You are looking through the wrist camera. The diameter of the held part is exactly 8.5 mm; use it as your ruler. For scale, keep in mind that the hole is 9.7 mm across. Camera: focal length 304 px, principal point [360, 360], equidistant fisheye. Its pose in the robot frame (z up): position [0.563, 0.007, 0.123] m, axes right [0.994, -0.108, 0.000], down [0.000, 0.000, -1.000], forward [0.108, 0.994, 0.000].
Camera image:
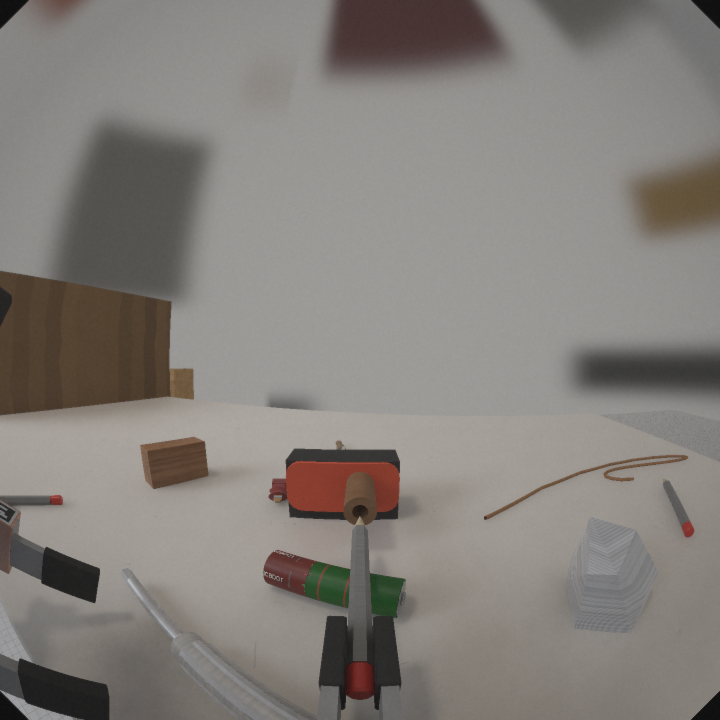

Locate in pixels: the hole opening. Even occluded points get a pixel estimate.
[360, 512]
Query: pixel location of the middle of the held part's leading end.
[360, 516]
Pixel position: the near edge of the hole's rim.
[360, 505]
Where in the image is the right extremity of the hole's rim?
[368, 511]
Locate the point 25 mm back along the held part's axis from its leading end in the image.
[360, 539]
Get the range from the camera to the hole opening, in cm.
18.8 cm
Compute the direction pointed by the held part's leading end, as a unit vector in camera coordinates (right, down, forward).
[0.00, 0.00, 1.00]
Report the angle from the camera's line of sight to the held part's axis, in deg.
30
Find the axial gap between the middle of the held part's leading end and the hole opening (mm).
2
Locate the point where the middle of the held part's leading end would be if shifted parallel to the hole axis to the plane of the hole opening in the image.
[360, 515]
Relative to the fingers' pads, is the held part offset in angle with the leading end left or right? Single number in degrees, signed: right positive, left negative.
0
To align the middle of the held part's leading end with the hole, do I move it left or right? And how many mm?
0 mm
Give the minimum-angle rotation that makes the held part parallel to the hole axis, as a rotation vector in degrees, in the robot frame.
[0, 0, 0]
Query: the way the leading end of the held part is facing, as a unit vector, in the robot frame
[0.11, 0.99, 0.00]
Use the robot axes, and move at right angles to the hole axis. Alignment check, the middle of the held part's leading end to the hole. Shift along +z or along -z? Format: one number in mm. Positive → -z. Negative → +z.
-2
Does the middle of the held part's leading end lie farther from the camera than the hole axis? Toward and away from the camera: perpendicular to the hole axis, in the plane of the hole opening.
Yes
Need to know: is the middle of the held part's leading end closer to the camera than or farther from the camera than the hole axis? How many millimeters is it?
2 mm farther
